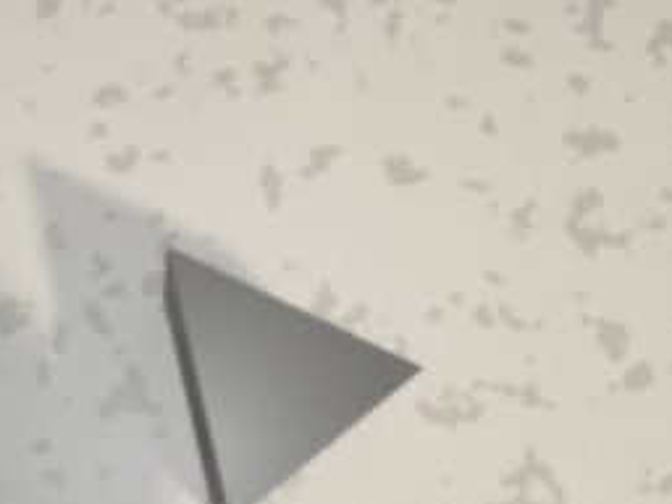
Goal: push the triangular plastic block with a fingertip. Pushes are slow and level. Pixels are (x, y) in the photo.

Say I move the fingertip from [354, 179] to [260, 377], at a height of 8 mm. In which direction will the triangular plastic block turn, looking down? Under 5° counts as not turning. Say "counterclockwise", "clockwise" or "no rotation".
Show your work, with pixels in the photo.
In the photo, it goes mostly down.
The center of mass is at [259, 390]. Projected to the push's height, it's at [251, 398].
The push's line passes through the center of mass.
Pushing down, through the center of mass, slides it with almost no turn.
Answer: no rotation
